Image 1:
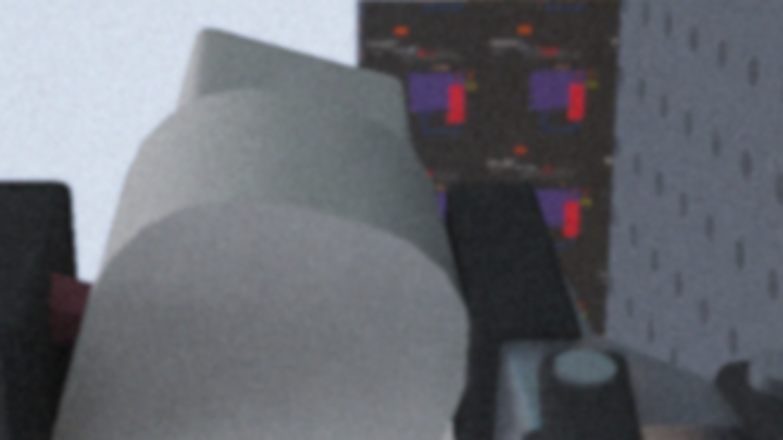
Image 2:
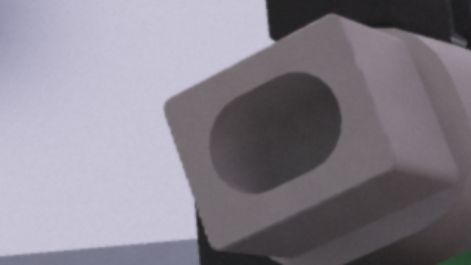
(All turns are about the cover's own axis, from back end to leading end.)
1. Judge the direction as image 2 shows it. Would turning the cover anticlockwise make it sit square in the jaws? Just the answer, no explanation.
no
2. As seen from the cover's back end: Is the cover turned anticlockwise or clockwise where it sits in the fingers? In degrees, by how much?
clockwise, 16°
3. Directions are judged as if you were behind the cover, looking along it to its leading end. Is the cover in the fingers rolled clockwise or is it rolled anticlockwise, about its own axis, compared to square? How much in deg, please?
clockwise, 16°
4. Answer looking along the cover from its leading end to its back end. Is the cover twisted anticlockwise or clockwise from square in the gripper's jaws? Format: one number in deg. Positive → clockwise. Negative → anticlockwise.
-16
